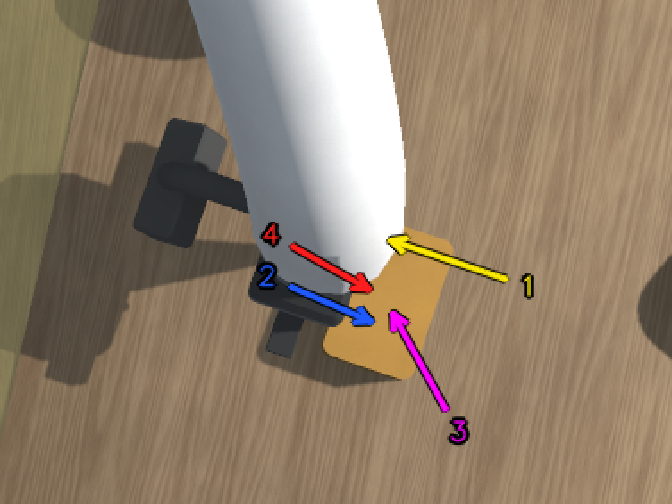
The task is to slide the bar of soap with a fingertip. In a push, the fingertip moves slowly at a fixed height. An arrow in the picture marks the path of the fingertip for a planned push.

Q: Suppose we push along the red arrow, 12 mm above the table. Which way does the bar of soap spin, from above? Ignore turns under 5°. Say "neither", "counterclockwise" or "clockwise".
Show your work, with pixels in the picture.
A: The push goes from (292, 246) to (368, 289).
In the picture, it goes mostly right.
The center of mass is at (386, 299).
The push's line passes through the center of mass.
Pushing right, through the center of mass, slides it with almost no turn.
Answer: neither
